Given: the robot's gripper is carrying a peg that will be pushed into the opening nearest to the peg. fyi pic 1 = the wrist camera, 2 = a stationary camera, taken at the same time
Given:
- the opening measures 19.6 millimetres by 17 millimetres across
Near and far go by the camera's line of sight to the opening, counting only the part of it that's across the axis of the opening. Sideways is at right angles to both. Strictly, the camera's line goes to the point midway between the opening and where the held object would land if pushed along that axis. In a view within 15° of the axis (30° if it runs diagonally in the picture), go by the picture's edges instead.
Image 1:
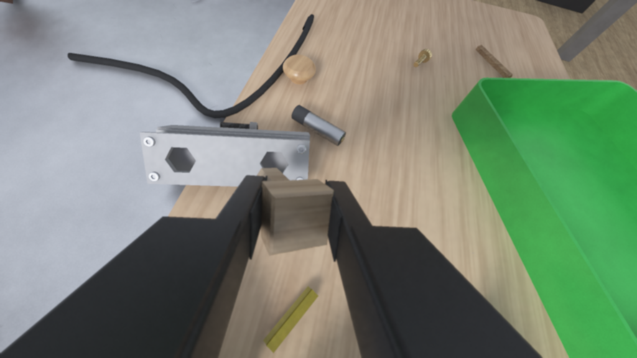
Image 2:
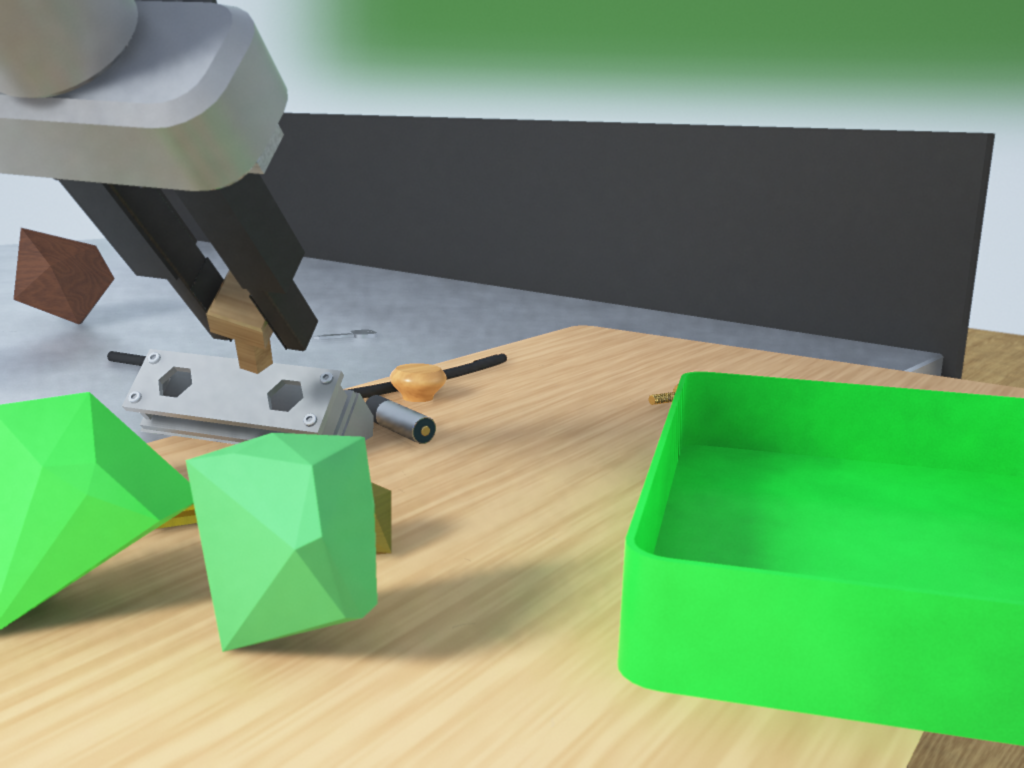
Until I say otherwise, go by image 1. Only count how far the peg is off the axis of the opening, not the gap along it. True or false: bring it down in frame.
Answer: False
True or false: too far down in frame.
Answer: True
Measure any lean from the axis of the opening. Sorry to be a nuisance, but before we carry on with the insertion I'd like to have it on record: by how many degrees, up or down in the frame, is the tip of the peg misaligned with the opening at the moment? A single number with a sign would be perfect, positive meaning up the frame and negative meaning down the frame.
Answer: +2°
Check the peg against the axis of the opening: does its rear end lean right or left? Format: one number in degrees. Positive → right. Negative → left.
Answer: 20
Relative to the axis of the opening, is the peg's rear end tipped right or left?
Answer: Right
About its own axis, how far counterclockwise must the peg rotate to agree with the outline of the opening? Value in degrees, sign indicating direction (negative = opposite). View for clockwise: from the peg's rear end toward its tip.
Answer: 2
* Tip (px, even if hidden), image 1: [268, 180]
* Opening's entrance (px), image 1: [274, 164]
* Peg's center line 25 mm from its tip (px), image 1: [281, 196]
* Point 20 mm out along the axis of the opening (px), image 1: [271, 171]
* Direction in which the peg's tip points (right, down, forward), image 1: [-0.43, -0.30, 0.85]
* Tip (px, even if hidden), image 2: [255, 358]
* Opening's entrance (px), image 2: [285, 395]
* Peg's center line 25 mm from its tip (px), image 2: [251, 331]
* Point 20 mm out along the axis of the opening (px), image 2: [268, 372]
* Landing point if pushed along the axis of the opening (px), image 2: [283, 397]
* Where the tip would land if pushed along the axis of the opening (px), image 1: [273, 165]
